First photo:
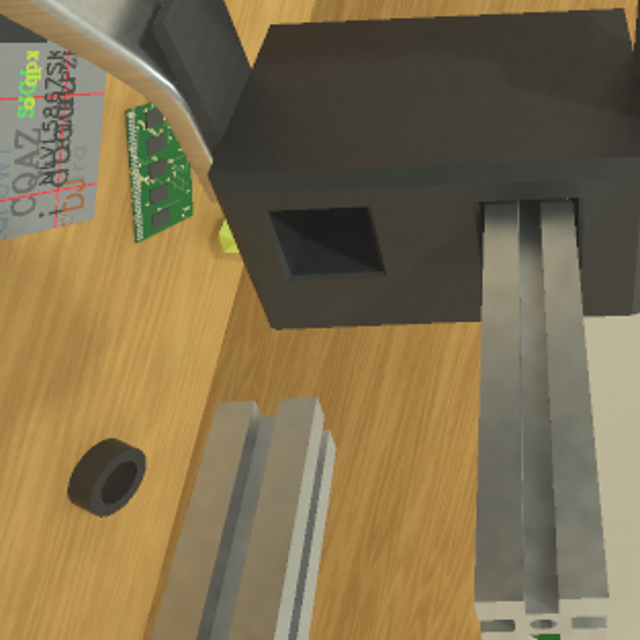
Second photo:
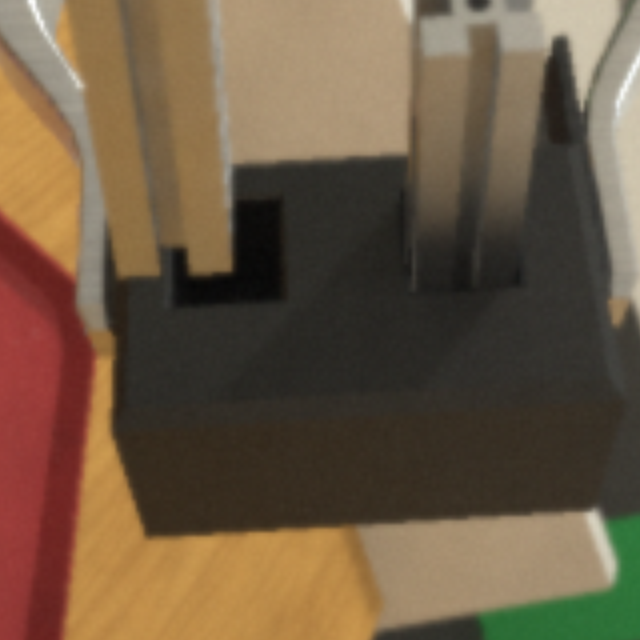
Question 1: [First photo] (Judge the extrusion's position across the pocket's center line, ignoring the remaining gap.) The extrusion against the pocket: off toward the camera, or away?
away
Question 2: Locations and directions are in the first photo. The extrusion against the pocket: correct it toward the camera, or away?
toward the camera
